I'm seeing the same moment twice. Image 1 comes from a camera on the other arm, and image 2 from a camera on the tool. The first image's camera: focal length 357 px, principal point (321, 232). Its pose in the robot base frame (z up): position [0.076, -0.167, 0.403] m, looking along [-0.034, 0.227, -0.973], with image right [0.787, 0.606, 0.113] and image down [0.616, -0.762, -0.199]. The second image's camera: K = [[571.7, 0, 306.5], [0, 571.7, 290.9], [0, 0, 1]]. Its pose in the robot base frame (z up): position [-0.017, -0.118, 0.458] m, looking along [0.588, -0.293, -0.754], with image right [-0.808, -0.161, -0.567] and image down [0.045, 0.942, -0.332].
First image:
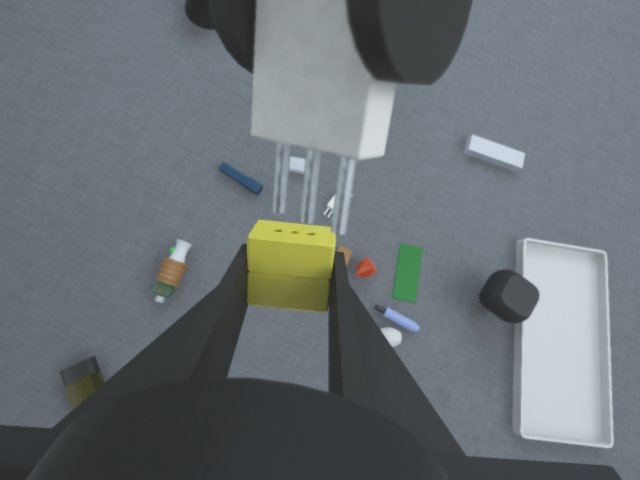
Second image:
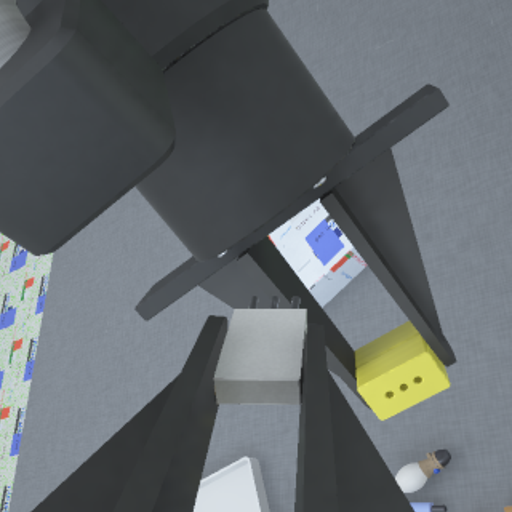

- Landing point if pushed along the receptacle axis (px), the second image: (282, 260)
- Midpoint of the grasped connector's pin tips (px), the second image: (275, 299)

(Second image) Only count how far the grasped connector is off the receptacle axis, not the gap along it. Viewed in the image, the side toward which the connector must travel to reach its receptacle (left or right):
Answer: Right

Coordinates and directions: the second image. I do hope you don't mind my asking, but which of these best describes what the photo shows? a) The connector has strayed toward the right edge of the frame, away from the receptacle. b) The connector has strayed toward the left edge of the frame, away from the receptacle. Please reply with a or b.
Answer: b

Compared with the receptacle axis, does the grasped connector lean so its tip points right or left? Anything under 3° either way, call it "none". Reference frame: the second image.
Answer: none
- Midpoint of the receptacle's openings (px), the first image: (294, 231)
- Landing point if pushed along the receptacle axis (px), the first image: (295, 363)
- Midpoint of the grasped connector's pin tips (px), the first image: (306, 220)
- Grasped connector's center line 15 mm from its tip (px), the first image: (319, 103)

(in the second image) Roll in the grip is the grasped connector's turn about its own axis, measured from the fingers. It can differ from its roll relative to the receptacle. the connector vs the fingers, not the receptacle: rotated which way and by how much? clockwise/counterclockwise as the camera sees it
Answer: counterclockwise, 6°

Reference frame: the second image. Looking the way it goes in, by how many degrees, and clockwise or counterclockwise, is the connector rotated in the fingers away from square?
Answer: It's rotated 6° counterclockwise away from square.
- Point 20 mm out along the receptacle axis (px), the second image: (412, 429)

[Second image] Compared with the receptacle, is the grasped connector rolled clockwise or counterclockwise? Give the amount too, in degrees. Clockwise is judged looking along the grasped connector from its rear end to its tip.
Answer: Clockwise, 33°
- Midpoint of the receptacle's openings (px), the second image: (403, 387)
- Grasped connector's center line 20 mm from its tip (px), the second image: (266, 343)
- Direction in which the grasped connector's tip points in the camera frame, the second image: [0.04, -0.45, 0.89]

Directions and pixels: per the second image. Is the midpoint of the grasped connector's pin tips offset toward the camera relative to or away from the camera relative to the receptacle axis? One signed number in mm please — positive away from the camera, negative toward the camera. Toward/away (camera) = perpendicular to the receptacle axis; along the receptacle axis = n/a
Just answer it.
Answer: -45.8

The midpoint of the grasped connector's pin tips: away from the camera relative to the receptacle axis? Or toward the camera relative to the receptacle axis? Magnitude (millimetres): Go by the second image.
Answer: Toward, 45.8 mm
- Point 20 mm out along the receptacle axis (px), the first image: (298, 167)
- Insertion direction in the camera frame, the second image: [0.03, -0.44, 0.90]
